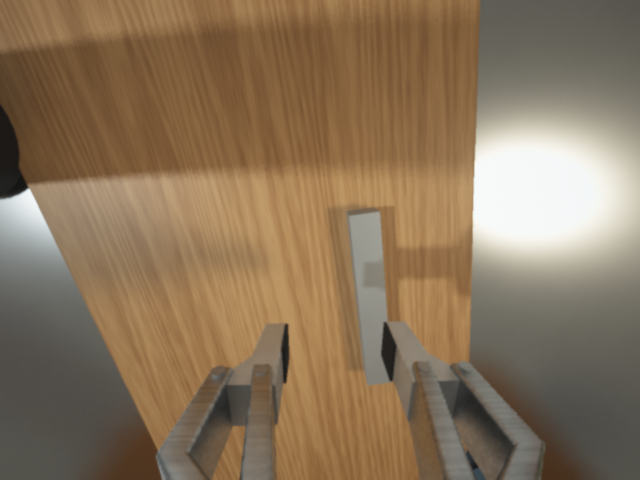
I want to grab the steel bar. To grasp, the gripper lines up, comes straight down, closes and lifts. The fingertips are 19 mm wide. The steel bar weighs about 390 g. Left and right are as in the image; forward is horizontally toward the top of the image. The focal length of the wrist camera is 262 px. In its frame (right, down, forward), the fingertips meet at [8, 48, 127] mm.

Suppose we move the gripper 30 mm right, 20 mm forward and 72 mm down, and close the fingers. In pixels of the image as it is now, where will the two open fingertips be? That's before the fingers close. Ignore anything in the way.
[339, 249] and [400, 248]

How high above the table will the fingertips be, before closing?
10 mm

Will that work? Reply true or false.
true
